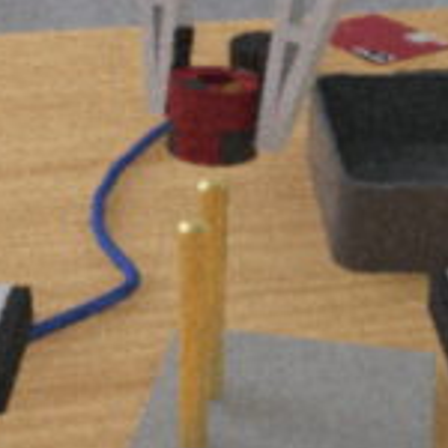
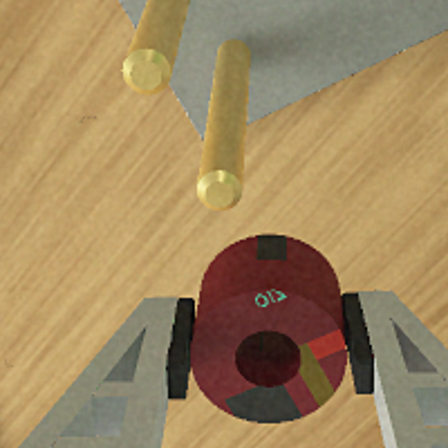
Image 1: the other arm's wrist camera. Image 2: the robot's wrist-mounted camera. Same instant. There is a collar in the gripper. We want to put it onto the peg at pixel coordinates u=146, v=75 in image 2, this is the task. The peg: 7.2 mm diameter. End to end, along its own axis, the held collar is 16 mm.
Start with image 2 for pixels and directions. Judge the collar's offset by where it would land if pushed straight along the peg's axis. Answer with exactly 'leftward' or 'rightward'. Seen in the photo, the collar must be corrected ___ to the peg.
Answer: leftward
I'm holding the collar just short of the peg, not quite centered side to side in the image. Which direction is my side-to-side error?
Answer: Rightward.
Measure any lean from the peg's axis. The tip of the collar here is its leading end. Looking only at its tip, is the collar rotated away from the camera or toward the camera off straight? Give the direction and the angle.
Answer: Away from the camera, 5°
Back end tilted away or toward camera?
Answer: toward
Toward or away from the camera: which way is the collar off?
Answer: Away from the camera
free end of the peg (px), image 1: (213, 180)
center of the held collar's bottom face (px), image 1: (212, 151)
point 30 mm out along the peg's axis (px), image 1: (215, 63)
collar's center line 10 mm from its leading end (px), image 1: (215, 106)
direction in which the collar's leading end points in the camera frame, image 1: [-0.07, 0.92, 0.38]
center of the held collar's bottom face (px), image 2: (270, 296)
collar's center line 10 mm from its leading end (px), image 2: (269, 334)
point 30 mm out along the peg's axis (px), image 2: (116, 168)
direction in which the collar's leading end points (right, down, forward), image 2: [0.02, -0.44, 0.90]
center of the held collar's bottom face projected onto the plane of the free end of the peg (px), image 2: (271, 220)
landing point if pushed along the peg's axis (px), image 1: (210, 240)
